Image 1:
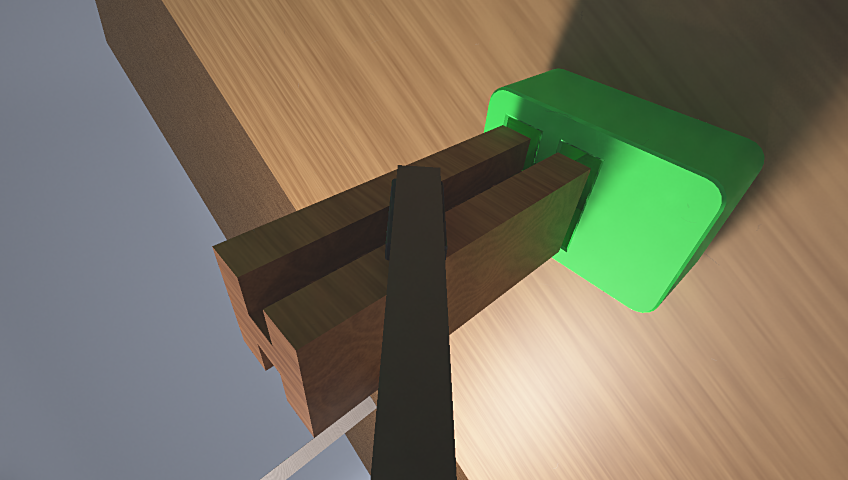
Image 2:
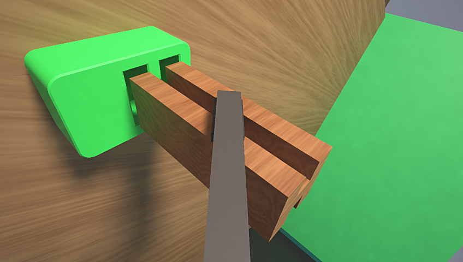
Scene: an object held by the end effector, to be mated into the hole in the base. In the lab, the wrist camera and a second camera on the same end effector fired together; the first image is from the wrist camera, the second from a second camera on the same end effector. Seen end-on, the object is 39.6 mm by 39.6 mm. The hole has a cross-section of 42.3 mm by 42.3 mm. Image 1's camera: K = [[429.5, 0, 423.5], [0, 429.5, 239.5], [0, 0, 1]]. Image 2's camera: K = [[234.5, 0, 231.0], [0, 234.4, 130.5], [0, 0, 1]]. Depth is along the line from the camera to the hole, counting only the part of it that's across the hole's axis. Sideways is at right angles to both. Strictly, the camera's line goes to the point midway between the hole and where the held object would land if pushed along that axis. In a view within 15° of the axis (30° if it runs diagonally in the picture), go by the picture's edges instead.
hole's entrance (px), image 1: (536, 184)
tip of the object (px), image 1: (531, 189)
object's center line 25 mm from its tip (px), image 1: (491, 212)
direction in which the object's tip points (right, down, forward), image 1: [0.73, -0.41, 0.55]
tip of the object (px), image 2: (160, 94)
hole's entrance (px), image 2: (157, 90)
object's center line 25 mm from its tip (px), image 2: (182, 110)
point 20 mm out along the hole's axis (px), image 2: (174, 102)
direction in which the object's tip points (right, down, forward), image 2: [-0.73, -0.50, 0.47]
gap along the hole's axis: 5.5 mm
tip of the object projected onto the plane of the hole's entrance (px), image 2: (156, 91)
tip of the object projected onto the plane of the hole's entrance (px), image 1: (539, 184)

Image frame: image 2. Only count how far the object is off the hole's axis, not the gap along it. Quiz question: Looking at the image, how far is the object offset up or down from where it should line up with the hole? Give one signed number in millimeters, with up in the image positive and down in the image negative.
-1.1 mm

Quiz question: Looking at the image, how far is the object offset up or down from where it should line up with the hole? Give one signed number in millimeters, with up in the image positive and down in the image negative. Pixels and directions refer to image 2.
-1.1 mm

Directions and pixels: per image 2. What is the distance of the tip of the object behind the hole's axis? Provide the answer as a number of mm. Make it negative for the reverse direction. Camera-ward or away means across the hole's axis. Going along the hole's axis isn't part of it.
-0.4

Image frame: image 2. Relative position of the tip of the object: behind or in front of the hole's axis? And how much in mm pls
0.4 mm in front

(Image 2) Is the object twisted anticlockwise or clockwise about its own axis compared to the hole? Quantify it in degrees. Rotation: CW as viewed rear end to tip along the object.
0°
